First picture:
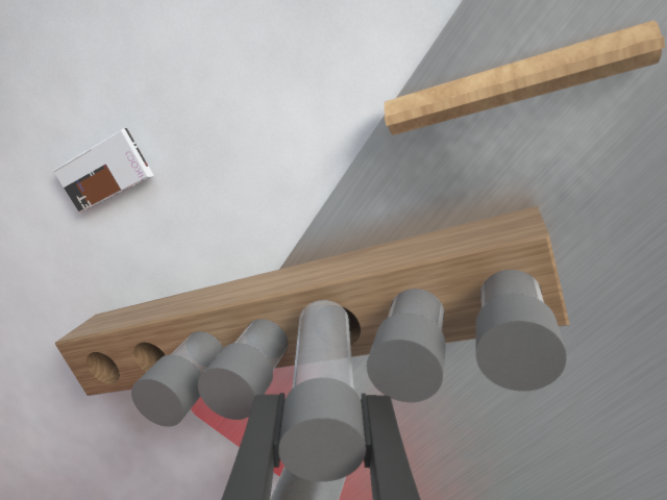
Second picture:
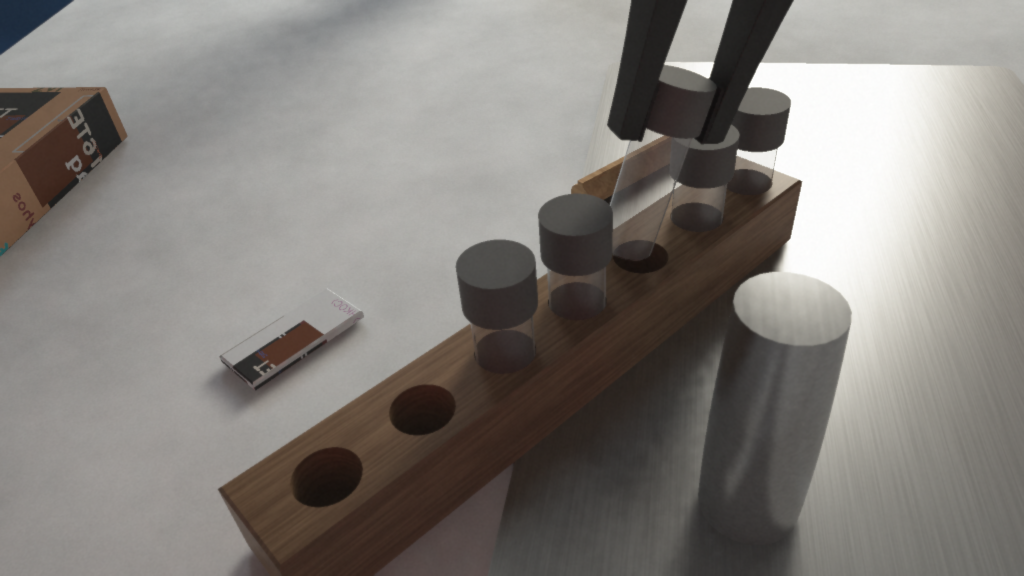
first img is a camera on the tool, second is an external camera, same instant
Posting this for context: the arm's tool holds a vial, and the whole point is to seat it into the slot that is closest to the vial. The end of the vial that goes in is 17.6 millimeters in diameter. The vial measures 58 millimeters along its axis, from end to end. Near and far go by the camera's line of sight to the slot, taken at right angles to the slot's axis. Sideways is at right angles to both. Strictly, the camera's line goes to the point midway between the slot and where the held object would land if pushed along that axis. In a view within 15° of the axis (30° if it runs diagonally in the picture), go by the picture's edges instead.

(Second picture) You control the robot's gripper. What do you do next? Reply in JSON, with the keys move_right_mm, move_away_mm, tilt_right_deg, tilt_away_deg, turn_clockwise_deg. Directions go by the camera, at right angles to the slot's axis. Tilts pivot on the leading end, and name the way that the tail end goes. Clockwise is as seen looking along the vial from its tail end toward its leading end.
{"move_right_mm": 5.3, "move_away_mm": -1.2, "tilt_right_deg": -14, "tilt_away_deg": -8, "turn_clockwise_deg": 0}
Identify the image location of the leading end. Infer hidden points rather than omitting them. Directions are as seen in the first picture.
[324, 319]
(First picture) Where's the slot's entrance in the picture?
[336, 326]
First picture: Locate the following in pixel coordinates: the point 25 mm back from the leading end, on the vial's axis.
[323, 364]
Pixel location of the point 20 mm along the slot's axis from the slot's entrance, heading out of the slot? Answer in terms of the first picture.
[320, 359]
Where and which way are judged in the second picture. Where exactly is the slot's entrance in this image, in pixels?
[640, 256]
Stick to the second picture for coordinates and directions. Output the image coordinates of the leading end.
[624, 247]
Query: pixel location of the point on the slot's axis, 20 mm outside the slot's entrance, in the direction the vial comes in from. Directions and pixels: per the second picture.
[643, 205]
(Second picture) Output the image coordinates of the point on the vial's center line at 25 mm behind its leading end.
[647, 180]
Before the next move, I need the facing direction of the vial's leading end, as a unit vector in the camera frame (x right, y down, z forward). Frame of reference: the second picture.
[-0.20, 0.81, 0.55]
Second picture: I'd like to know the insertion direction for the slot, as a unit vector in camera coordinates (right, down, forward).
[0.07, 0.76, 0.64]
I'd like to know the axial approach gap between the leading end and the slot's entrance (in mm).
2
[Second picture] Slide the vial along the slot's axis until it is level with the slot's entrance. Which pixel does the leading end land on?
[624, 253]
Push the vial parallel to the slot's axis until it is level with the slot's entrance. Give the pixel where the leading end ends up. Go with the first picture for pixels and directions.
[325, 316]
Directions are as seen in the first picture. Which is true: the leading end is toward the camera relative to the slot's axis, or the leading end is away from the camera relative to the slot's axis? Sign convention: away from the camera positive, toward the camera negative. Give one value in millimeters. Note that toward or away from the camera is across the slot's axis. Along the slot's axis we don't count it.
-2
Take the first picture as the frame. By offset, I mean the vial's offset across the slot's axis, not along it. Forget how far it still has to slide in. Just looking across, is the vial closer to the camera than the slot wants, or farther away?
closer
